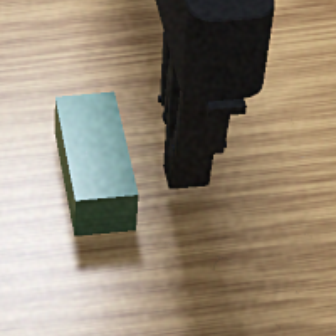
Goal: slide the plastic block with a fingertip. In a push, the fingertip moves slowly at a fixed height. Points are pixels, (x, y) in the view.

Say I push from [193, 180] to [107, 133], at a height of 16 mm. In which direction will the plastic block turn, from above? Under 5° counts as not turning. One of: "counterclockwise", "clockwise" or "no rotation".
counterclockwise
